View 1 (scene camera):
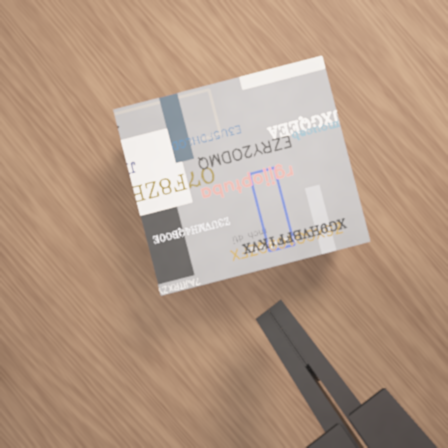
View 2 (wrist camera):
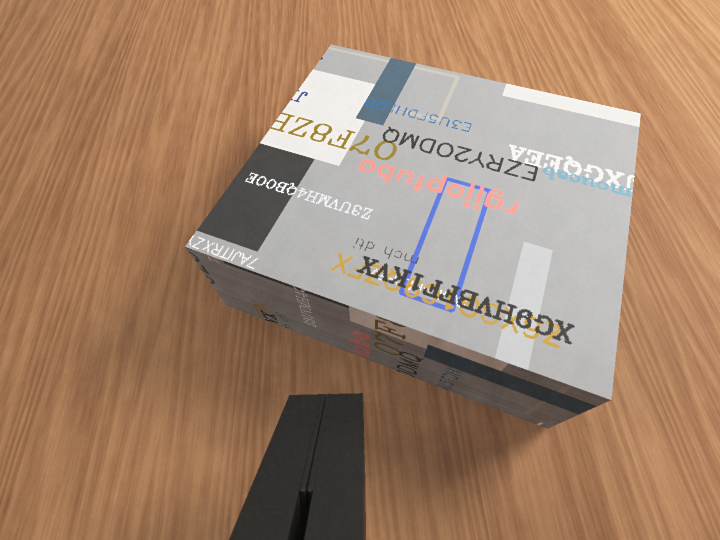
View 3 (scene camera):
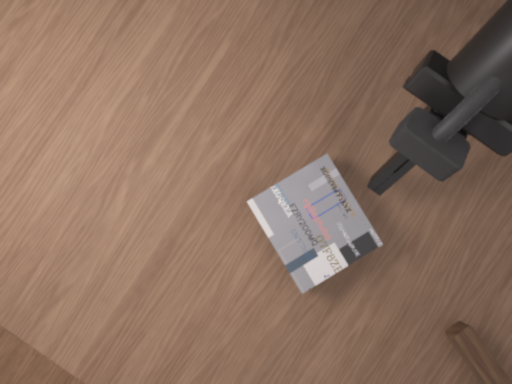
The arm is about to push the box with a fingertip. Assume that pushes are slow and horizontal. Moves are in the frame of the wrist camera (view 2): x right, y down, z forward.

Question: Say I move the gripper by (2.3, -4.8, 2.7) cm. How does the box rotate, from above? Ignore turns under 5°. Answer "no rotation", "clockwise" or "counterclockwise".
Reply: no rotation

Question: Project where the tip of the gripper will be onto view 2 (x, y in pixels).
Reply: (406, 247)

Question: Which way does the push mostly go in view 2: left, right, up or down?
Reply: up

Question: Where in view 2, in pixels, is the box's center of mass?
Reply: (426, 212)

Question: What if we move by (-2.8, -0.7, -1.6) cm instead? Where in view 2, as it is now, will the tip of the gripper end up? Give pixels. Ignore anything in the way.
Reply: (186, 432)
